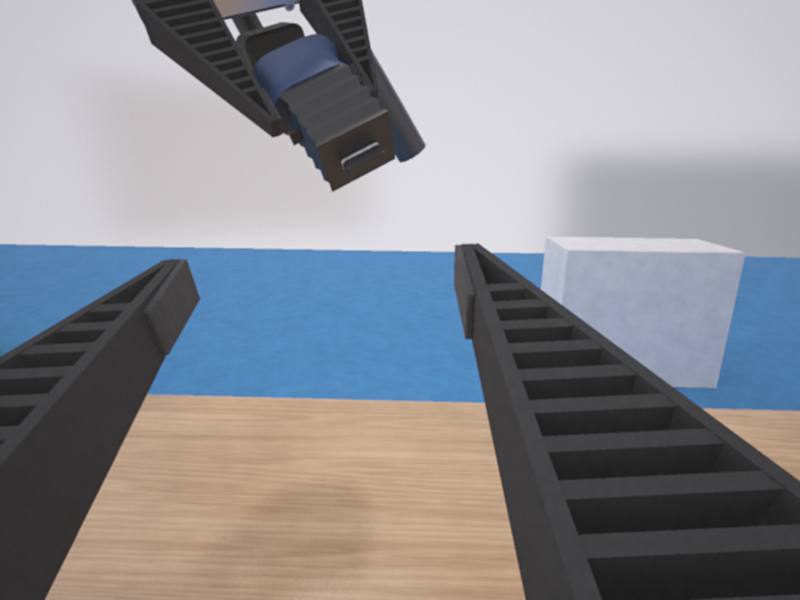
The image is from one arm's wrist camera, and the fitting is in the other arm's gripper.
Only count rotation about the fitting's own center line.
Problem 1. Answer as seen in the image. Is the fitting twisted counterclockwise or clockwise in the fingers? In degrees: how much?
Counterclockwise, 11°

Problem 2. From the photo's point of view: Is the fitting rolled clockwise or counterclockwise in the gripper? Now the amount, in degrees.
Counterclockwise, 11°

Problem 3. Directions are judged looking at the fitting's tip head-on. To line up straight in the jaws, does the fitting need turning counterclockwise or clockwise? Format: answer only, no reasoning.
Clockwise

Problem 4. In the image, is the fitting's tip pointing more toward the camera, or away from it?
Toward

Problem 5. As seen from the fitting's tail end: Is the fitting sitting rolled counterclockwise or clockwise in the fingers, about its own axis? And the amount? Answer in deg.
Clockwise, 11°
